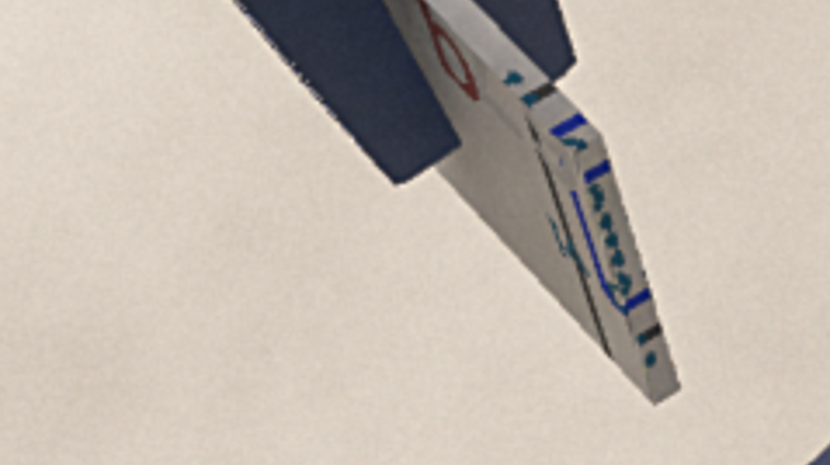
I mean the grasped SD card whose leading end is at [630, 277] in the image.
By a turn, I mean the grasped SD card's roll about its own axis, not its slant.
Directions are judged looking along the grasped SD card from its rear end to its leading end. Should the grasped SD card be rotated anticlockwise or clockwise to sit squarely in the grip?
Clockwise
